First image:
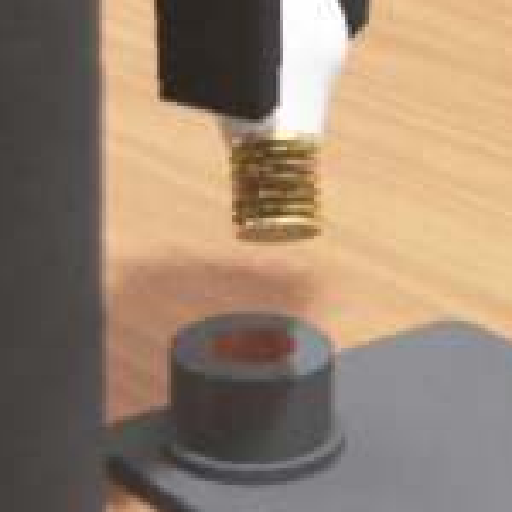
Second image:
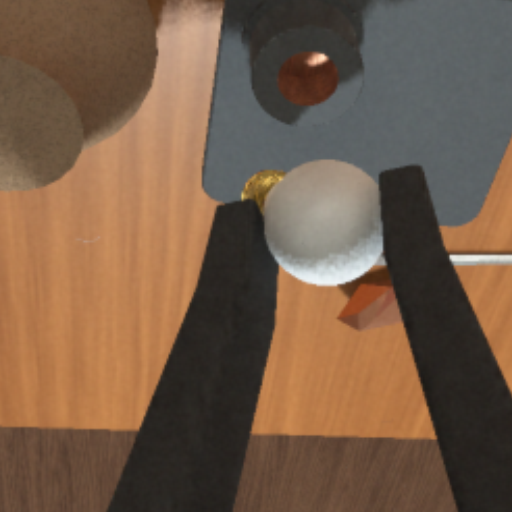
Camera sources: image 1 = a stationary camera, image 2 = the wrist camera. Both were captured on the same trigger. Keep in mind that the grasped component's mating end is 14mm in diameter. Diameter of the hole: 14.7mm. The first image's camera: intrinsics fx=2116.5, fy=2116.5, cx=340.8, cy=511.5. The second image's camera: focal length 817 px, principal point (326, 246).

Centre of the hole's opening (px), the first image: (251, 344)
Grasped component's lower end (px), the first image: (278, 234)
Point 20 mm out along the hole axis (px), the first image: (252, 229)
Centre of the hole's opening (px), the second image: (308, 79)
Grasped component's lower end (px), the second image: (268, 198)
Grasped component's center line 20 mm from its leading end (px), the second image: (306, 214)
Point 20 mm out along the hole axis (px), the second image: (314, 125)
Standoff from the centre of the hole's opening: 26.3 mm
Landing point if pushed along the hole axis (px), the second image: (264, 134)
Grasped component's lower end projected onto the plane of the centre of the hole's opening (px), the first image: (276, 393)
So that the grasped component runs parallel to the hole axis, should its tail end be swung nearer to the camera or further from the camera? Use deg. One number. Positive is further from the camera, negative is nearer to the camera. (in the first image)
-34.0
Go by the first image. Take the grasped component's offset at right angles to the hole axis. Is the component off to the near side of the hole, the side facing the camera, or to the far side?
near
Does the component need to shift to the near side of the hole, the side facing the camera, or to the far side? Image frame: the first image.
far
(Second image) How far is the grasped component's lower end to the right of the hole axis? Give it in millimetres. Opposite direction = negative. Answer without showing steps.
-12.0
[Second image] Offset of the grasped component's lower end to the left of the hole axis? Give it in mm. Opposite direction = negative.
12.0
